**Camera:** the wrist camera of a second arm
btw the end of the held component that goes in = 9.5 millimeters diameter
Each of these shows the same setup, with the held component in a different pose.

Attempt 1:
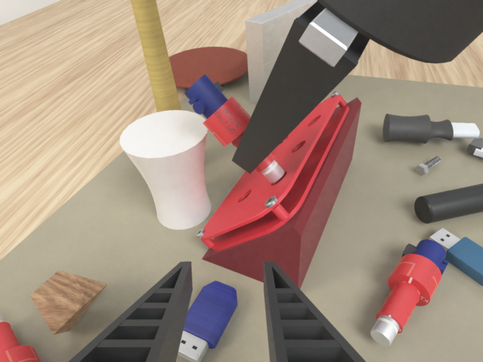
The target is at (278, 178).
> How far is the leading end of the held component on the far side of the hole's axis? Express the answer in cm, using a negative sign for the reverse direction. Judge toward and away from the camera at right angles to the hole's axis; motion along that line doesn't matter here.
0.0
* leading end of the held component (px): (277, 177)
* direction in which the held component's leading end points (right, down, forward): [0.66, 0.72, 0.22]

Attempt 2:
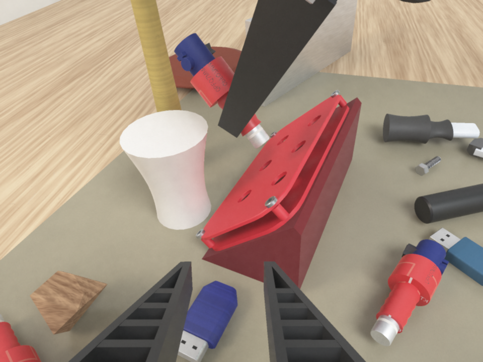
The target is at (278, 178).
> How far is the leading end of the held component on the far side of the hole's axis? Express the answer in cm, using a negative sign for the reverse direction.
0.3
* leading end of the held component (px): (262, 143)
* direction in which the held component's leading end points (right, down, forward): [0.62, 0.77, 0.15]

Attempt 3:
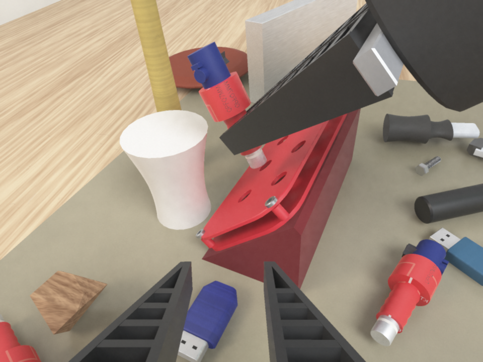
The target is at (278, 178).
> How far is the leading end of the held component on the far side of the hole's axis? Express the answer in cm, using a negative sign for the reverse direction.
0.3
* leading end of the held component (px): (258, 163)
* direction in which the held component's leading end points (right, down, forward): [0.44, 0.81, 0.40]

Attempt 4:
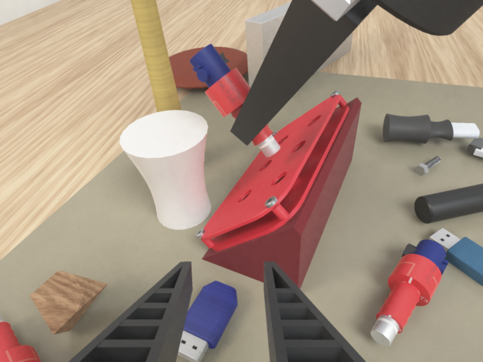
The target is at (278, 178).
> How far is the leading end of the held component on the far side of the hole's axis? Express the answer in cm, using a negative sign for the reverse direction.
0.8
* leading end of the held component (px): (273, 152)
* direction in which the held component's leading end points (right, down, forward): [0.60, 0.77, 0.22]

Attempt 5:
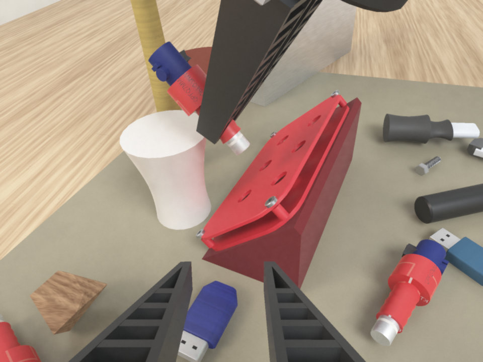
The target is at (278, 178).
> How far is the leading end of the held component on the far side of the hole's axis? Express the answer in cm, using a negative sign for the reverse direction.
0.4
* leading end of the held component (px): (243, 149)
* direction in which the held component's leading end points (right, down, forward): [0.65, 0.73, 0.22]
